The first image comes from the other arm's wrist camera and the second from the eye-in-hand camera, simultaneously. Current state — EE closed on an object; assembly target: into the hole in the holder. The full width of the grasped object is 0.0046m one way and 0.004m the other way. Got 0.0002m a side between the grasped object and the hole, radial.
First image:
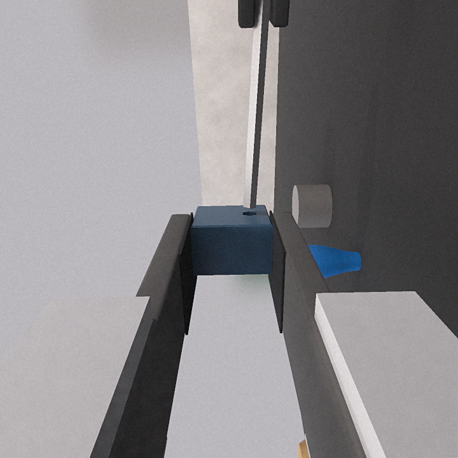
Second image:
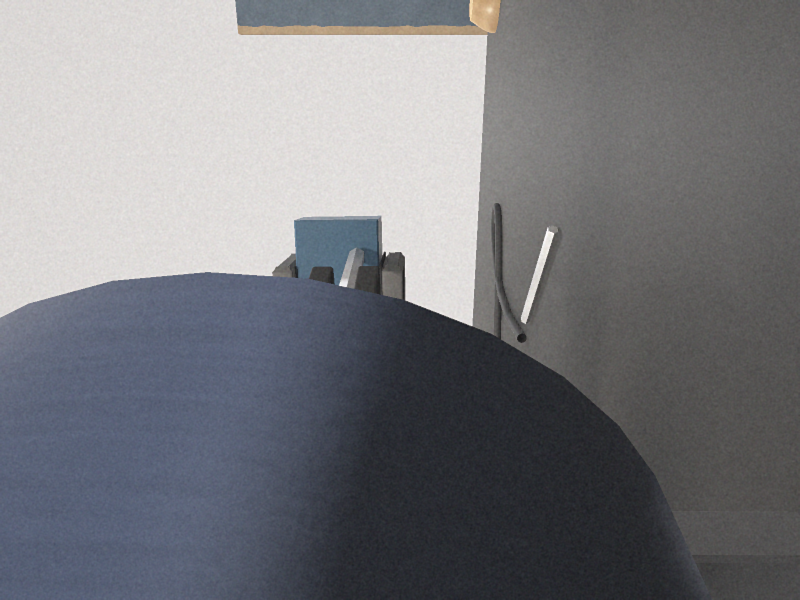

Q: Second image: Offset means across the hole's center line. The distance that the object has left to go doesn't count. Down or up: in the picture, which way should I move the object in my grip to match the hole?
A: down
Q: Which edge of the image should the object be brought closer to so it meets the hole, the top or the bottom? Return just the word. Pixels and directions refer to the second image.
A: bottom
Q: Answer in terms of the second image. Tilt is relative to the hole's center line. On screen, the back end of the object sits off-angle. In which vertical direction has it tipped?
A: Down
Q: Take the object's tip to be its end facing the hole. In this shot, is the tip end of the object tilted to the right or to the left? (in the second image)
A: It's tilted to the left.
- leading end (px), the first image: (249, 206)
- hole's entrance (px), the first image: (249, 213)
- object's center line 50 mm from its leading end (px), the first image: (260, 32)
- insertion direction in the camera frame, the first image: [0.02, 0.95, 0.32]
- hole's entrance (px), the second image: (357, 258)
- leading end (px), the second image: (356, 255)
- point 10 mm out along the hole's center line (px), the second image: (353, 262)
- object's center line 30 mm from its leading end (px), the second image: (351, 277)
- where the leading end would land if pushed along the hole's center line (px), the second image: (357, 254)
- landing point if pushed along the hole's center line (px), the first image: (249, 212)
